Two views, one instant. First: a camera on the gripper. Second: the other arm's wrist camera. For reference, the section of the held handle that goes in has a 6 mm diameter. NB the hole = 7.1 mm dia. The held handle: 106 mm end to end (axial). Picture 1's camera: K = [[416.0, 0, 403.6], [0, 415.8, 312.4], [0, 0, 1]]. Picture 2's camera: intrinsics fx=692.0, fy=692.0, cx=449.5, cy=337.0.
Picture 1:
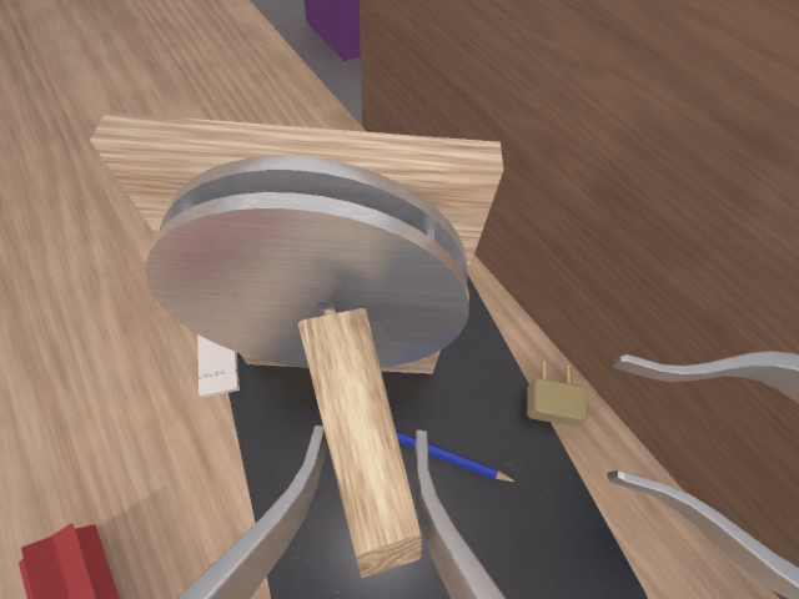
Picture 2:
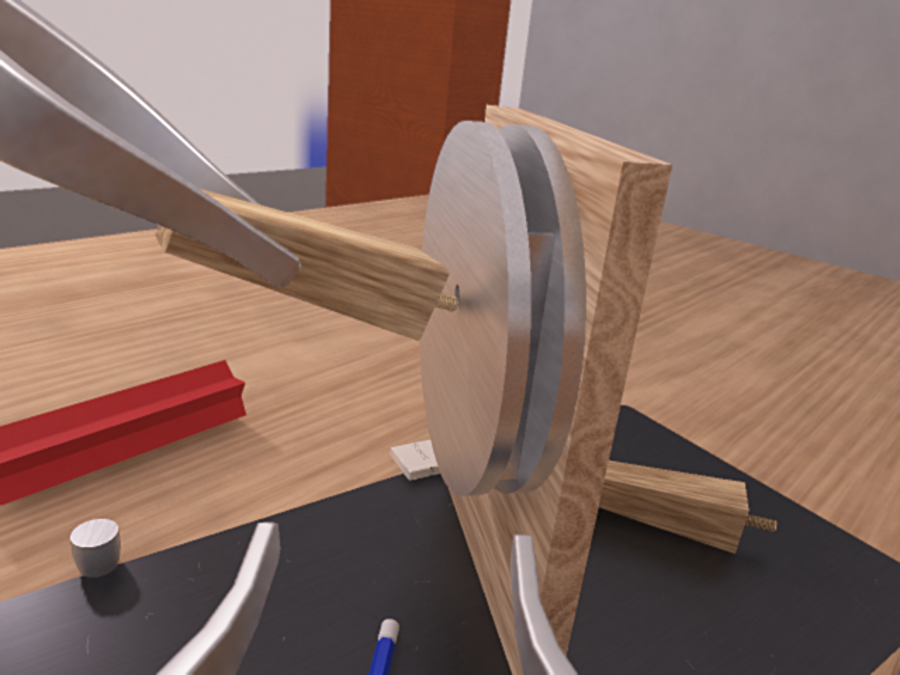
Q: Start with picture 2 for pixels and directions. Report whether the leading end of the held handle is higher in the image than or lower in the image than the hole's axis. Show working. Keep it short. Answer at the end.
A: Tip at x=453, y=304, hole at x=457, y=294
Gap along the axis ≈ 1.4 mm
Pushed straight in, it lands at x=457, y=304
Its miss has a component of 10.3 px down in the image
Scale that way ≈ 2.63 px/mm
Offset = 10.3 / 2.63 = 3.9 mm
Final answer: Lower

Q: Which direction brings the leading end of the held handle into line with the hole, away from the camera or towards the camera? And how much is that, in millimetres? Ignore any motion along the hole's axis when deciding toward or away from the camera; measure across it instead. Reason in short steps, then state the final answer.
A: Picture 2: tip at x=453, y=304, hole at x=457, y=294
Picture 1: tip at x=330, y=313, hole at x=324, y=306
Let g be the gap along the axis, d the offset away from picture 2's camera, and s the offset downward in picture 2
s ≈ 3.9 mm
In picture 2 it looks 1.2 mm out along the axis: 0.97 g + 0.24 d = 1.2
In picture 1 it looks 2.8 mm across the axis (right is positive): -0.86 d + 0.5 s = 2.8
Solving: g = 1.5 mm, d = -1.0 mm
Final answer: Away, 1.0 mm

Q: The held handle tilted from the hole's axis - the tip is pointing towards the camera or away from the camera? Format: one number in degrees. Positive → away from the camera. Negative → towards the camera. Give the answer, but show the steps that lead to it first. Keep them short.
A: If it were straight, the held handle would be seen about 77° from end-on
It's seen about 54° from end-on
Its tail end leans 77 - 54 = 23° towards the camera, so its tip points away from the camera
Final answer: 23

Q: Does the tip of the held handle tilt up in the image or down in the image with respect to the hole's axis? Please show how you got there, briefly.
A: Tip at x=453, y=304
50 mm back along its center line: x=339, y=269
If it were straight, that would be at x=320, y=303
The difference has a component of 33.3 px up in the image
At about 2.87 px/mm, that's 33.3 / 2.87 = 11.6 mm
Its tail end leans asin(11.6 / 50) = 13° that way, so its tip points down in the image
Final answer: Down
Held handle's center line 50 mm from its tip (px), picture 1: x=350, y=397
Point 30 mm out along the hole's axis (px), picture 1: x=316, y=368
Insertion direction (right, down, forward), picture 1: [0.03, -0.87, 0.49]
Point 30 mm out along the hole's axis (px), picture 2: x=378, y=293
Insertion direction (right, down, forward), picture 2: [0.97, 0.00, 0.23]
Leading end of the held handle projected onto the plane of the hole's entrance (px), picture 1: x=330, y=310
